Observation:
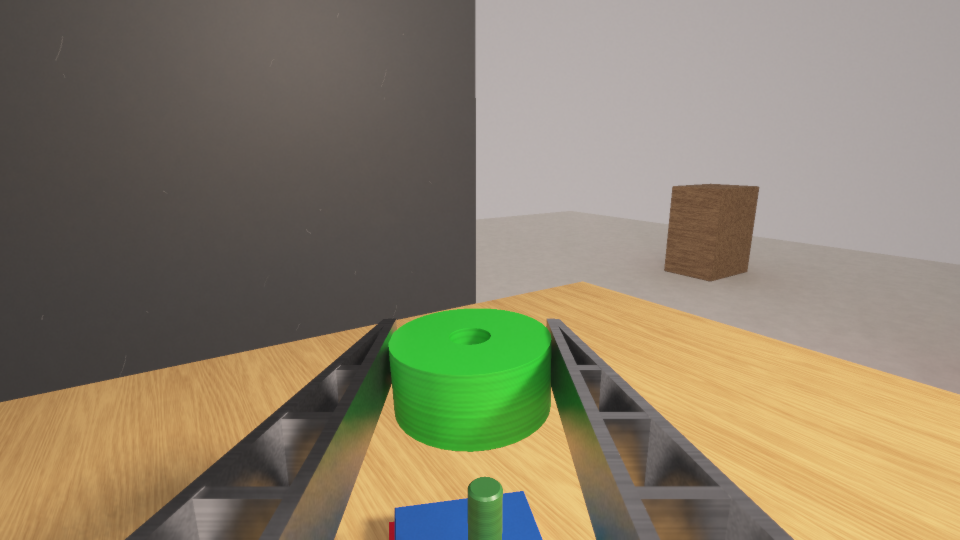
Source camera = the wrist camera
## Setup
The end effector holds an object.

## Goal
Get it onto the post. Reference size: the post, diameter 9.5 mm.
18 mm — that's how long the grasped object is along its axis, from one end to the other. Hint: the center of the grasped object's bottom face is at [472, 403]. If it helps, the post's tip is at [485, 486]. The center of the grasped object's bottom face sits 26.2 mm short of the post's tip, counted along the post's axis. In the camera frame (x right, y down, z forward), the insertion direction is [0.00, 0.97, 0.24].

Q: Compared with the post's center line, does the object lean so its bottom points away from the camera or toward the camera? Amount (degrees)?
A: 1° away

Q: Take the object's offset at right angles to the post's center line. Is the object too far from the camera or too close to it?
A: Too close to the camera, by 2.3 mm.

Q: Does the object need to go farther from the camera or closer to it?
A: Farther from the camera, by 2.3 mm.

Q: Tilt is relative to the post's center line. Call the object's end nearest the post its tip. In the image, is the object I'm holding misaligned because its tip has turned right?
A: Yes

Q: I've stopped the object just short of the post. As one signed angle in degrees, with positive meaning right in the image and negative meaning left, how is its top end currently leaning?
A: -2°
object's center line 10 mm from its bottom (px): [471, 366]
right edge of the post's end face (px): [500, 486]
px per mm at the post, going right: 3.7
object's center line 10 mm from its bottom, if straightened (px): [472, 366]
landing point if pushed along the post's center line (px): [473, 492]
